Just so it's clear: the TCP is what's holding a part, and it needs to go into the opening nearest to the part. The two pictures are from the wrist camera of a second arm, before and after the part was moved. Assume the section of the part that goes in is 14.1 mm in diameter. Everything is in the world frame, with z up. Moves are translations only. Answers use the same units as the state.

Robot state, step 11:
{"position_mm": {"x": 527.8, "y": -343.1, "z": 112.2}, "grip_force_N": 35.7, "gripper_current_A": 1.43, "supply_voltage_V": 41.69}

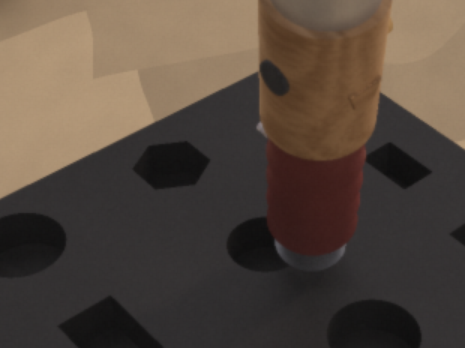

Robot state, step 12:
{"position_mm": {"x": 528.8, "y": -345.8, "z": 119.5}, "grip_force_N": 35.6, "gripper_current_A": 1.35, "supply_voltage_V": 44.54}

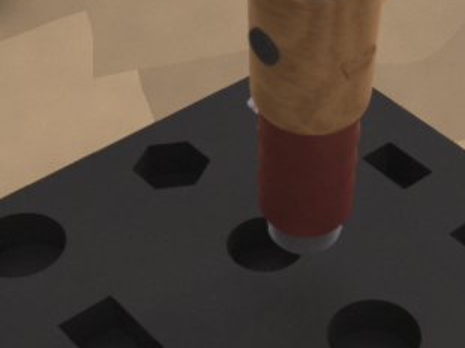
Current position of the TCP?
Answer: {"x": 528.8, "y": -345.8, "z": 119.5}
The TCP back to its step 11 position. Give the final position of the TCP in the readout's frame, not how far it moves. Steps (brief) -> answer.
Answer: Now at {"x": 528.8, "y": -345.8, "z": 119.5}
Move by {"x": -1.0, "y": 2.7, "z": -7.3}
x: 528.8 - 1.0 = 527.8
y: -345.8 + 2.7 = -343.1
z: 119.5 - 7.3 = 112.2
Answer: {"x": 527.8, "y": -343.1, "z": 112.2}
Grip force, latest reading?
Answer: 35.6 N
